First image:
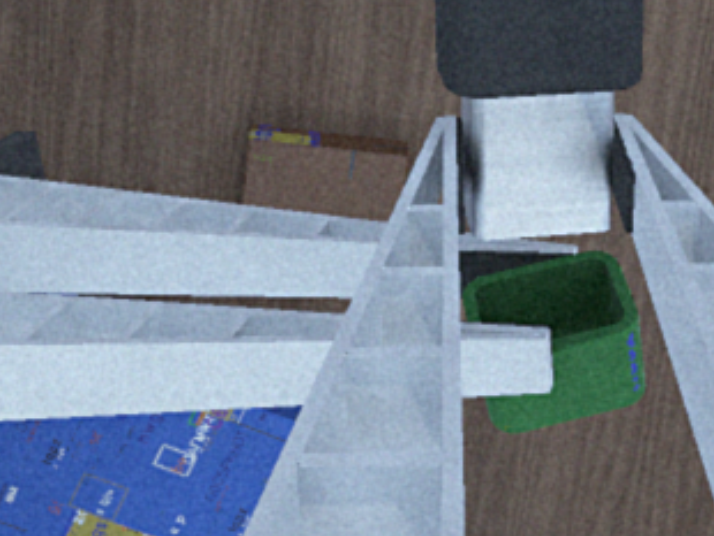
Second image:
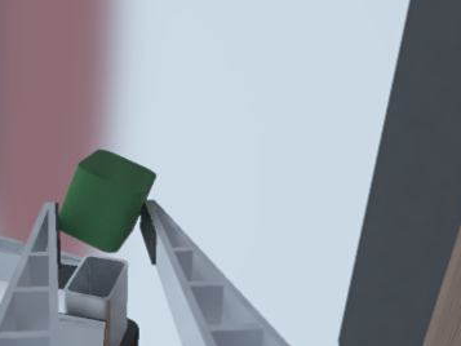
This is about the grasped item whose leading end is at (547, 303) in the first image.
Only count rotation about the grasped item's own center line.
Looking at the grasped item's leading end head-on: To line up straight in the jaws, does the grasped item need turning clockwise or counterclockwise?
Clockwise

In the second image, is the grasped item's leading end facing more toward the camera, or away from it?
Away
